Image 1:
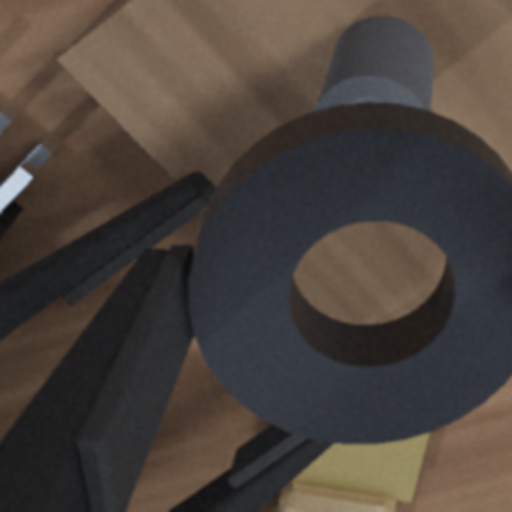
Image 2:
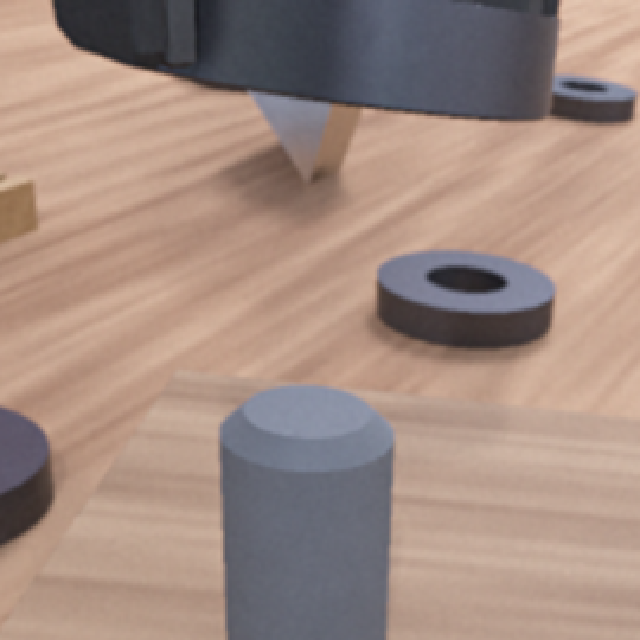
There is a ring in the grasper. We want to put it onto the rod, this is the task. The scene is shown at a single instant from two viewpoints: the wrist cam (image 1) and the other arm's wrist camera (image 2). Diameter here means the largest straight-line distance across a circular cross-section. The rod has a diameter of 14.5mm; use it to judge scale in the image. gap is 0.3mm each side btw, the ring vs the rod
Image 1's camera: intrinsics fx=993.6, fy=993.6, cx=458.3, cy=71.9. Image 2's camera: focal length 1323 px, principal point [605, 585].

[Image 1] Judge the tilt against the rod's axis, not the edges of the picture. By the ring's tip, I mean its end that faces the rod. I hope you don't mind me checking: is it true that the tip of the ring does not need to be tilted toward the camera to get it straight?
No
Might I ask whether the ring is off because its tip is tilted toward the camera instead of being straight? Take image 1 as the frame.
No
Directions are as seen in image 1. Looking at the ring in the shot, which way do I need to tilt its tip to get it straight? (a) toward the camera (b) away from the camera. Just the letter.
a
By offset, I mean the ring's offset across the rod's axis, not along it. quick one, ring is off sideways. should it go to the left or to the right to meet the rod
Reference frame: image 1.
to the left
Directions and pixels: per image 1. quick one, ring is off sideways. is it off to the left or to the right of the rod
to the right
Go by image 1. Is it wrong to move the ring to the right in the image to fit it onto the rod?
Yes
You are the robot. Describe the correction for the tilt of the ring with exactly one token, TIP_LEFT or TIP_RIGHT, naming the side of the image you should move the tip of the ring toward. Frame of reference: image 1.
TIP_RIGHT
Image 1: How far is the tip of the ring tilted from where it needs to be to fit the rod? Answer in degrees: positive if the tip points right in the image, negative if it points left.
-7°
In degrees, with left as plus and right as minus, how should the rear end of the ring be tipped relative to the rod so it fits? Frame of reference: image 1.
+7°
